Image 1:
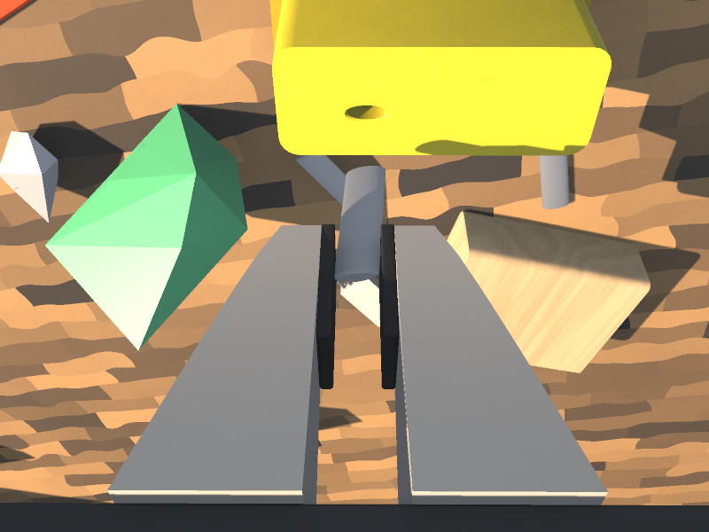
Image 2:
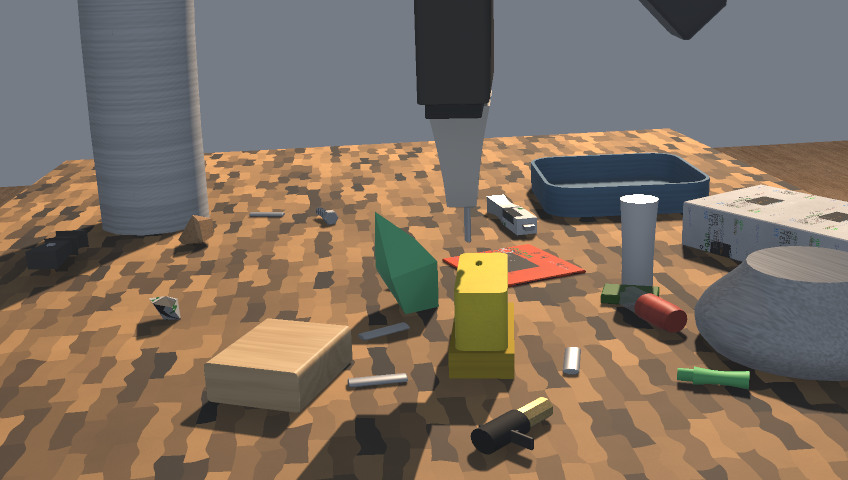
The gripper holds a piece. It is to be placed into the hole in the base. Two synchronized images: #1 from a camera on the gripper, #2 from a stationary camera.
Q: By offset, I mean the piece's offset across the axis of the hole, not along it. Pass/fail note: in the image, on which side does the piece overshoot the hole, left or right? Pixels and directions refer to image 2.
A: Left
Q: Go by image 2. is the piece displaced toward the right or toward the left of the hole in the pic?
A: toward the left
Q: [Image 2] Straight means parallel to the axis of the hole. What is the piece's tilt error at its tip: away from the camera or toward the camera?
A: The tip is off by 4° toward the camera.
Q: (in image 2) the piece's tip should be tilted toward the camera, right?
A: no
